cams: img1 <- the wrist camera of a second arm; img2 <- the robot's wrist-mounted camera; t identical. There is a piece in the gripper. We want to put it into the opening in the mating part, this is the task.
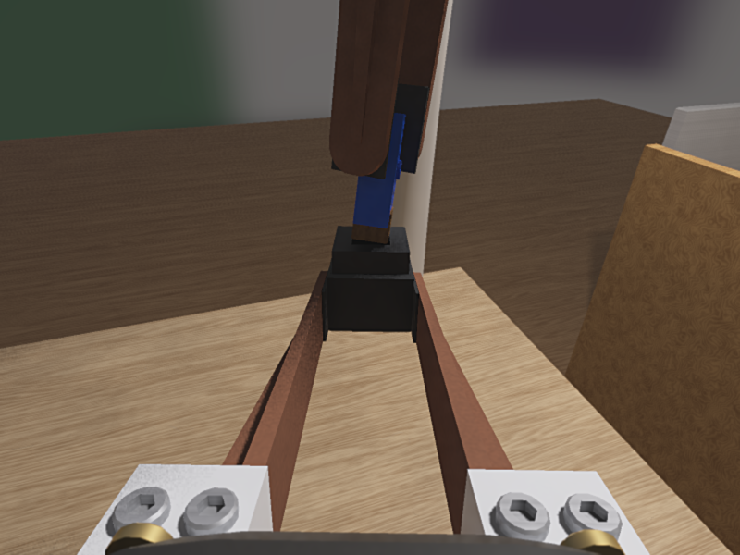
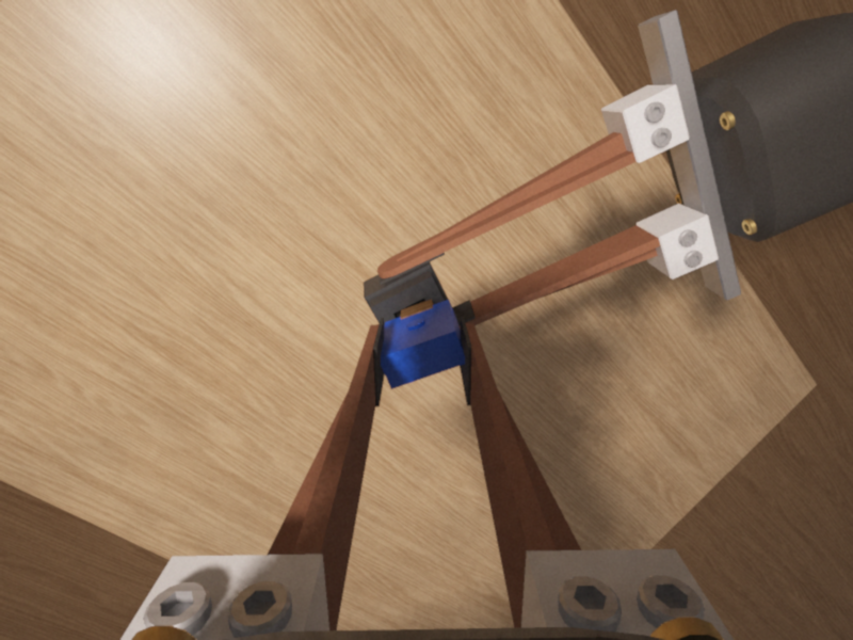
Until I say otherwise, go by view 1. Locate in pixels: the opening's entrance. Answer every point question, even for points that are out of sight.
(371, 238)
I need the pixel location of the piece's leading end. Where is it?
(371, 236)
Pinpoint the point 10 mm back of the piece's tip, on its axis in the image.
(375, 204)
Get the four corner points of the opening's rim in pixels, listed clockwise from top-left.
(353, 231), (389, 232), (390, 245), (351, 244)
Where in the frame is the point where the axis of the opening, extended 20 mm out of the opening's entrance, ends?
(372, 173)
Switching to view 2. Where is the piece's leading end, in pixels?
(422, 318)
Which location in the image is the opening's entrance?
(416, 320)
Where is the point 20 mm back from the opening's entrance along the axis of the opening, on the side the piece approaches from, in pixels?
(424, 345)
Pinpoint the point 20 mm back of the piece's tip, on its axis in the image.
(422, 339)
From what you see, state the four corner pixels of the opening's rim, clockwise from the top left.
(393, 313), (424, 297), (439, 326), (408, 341)
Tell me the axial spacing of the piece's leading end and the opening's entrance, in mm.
1.1
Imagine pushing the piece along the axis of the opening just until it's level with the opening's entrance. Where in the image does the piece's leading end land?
(421, 317)
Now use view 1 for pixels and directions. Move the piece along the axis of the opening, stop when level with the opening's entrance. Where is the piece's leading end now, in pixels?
(371, 240)
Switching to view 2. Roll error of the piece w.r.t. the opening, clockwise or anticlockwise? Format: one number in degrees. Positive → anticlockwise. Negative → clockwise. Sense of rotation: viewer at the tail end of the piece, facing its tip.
-6
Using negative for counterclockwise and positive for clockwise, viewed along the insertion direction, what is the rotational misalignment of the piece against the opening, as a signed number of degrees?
+6°
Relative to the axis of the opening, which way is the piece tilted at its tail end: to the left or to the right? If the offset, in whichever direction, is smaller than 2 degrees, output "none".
Left
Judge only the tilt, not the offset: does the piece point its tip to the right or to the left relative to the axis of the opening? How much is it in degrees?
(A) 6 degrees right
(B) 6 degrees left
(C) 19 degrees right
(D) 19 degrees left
A
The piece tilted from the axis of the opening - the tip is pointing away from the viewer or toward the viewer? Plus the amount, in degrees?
6 degrees away
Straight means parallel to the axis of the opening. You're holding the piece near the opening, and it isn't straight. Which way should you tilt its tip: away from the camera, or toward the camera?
toward
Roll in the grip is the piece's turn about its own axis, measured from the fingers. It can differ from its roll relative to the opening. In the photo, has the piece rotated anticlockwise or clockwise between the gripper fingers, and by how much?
It has rotated 20° anticlockwise between the fingers.
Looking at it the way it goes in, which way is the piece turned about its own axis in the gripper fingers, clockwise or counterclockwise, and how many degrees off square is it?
20° counterclockwise
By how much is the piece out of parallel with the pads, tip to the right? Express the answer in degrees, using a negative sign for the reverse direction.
0
